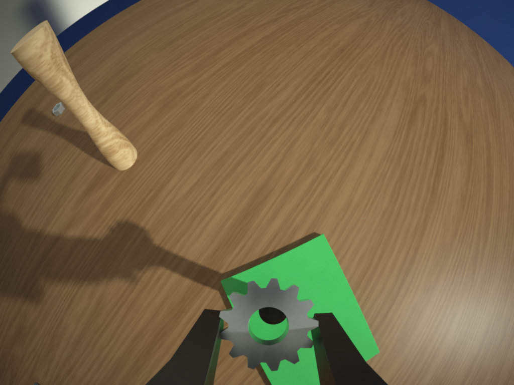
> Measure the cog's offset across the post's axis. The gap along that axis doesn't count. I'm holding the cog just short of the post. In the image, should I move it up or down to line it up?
up

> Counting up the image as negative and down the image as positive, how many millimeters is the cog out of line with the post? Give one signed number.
+4.1 mm

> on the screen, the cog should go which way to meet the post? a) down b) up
b

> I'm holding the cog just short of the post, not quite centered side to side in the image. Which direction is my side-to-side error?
Leftward.
